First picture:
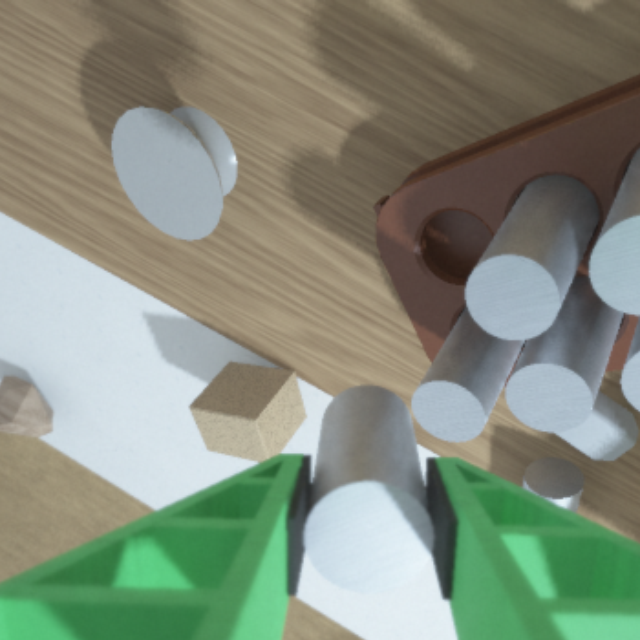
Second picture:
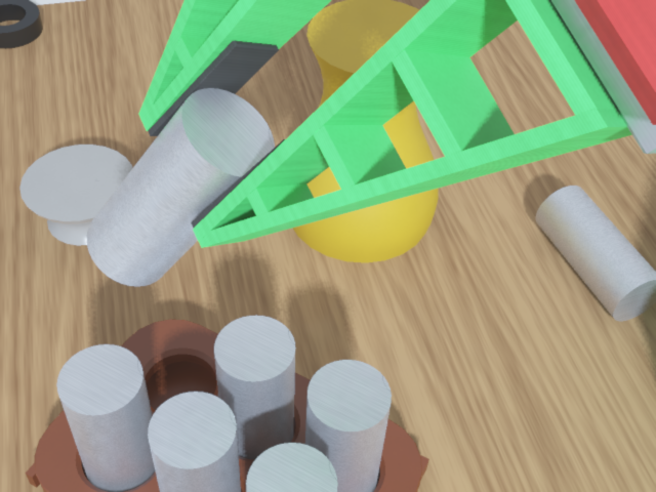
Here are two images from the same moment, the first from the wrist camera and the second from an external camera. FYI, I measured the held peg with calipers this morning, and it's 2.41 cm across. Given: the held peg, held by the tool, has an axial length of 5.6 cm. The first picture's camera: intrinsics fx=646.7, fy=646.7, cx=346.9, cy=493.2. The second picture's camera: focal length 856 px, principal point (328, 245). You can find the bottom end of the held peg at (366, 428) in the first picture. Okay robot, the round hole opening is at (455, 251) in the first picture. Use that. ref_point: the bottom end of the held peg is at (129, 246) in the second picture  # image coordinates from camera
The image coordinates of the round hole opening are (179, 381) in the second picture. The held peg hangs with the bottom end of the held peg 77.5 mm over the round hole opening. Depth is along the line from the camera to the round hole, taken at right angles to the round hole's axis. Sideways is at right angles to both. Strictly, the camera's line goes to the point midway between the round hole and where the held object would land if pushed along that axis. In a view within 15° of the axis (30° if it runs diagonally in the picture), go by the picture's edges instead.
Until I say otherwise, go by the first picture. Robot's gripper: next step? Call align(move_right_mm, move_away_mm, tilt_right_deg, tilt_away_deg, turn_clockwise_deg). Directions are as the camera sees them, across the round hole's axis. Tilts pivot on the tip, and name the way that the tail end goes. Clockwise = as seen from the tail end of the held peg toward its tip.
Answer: align(-6.8, -7.1, -11, 31, 0)
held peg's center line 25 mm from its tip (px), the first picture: (367, 468)
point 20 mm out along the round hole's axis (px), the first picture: (433, 283)
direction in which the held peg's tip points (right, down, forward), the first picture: [0.02, -0.46, 0.89]
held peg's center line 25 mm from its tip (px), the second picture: (169, 200)
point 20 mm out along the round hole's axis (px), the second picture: (174, 347)
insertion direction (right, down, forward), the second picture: [-0.04, 0.67, 0.74]
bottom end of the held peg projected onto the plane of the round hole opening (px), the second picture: (158, 400)
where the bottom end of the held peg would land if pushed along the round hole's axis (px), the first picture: (461, 279)

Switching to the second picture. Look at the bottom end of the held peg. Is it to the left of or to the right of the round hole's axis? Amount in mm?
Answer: 8 mm left

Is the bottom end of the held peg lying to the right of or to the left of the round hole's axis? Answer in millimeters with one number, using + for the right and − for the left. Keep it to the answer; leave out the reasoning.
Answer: -8
